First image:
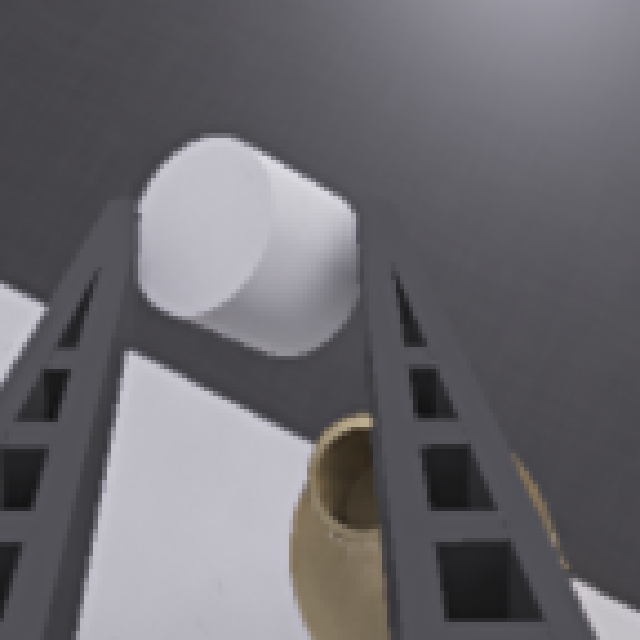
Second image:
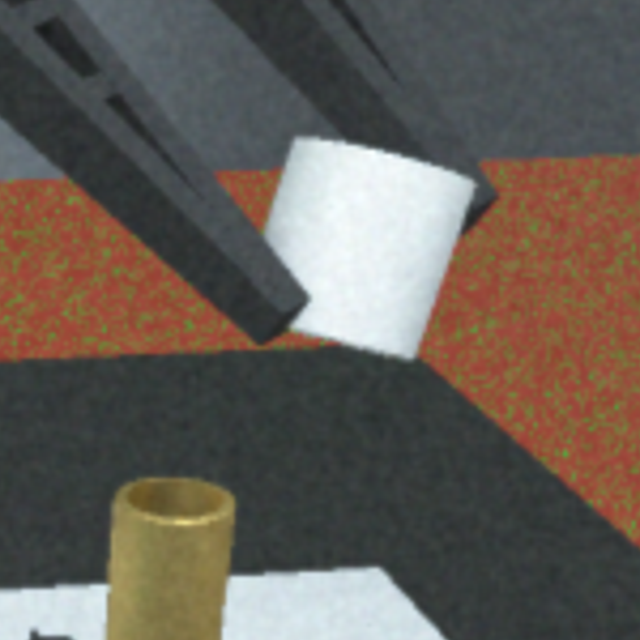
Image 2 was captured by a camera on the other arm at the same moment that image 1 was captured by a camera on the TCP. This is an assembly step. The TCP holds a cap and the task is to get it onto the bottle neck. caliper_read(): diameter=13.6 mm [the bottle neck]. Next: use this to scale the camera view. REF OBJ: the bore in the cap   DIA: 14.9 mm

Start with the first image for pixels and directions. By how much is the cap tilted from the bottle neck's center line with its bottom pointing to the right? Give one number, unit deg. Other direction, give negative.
+21

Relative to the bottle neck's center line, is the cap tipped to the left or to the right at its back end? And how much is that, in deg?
21° left

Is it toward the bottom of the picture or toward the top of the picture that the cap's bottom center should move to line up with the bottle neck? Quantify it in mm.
16.4 mm down

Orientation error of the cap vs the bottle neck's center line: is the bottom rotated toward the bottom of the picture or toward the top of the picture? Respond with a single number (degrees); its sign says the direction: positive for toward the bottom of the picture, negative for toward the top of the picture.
-2
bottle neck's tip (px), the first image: (362, 477)
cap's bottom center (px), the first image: (297, 270)
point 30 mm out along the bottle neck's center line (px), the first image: (306, 403)
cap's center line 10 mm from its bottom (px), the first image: (245, 245)
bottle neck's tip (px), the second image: (174, 498)
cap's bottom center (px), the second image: (323, 338)
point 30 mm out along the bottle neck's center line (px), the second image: (197, 236)
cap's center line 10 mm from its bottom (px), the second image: (356, 241)
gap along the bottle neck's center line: 22.3 mm
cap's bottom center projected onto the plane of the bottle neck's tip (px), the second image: (299, 539)
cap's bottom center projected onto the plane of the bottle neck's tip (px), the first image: (336, 335)
